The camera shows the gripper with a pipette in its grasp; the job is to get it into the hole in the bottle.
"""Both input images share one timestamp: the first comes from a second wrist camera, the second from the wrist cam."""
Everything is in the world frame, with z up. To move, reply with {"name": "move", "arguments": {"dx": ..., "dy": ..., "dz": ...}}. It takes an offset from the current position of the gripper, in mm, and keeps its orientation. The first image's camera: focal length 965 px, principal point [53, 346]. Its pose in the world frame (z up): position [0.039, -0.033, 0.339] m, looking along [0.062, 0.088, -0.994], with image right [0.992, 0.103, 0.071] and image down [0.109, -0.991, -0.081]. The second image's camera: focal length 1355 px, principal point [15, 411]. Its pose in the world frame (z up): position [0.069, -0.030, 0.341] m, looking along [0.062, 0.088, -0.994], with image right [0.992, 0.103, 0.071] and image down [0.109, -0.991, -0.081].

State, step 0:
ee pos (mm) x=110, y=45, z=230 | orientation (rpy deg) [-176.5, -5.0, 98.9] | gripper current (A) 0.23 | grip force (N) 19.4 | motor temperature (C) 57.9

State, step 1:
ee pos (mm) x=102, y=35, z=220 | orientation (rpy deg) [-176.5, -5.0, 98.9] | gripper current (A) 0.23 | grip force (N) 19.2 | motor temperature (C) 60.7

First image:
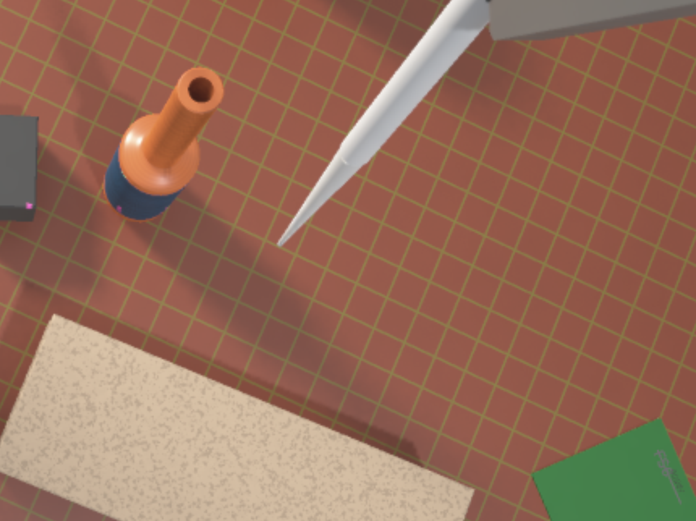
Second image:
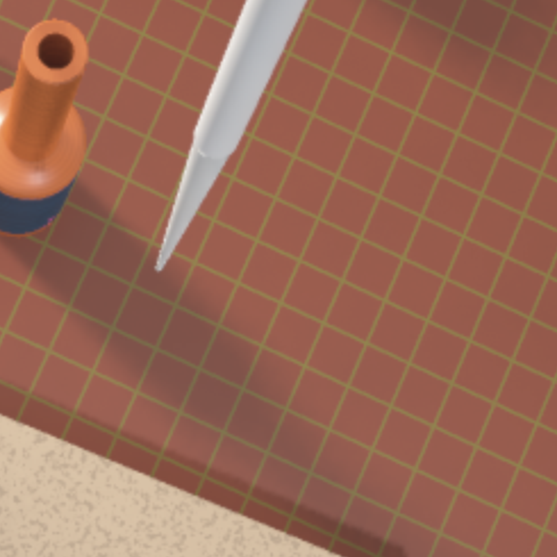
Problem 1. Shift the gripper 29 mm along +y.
{"name": "move", "arguments": {"dx": 0, "dy": 29, "dz": 0}}
